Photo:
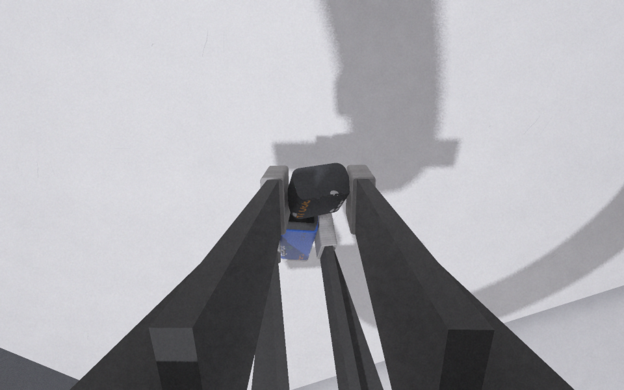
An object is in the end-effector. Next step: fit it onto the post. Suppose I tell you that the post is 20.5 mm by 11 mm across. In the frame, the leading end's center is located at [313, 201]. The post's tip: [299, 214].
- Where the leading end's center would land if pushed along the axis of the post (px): [309, 216]
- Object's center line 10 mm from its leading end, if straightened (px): [315, 192]

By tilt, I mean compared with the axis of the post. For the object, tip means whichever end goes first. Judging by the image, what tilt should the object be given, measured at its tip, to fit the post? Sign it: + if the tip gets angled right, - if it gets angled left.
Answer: 6°

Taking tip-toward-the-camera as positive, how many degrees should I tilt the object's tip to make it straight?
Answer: -4 degrees

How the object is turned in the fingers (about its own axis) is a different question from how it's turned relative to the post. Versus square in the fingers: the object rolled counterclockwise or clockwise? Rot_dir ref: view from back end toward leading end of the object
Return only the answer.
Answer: Counterclockwise

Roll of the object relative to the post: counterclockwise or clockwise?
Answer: Counterclockwise

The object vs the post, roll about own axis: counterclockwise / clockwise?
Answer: Counterclockwise
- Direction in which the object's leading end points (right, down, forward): [-0.20, 0.46, 0.87]
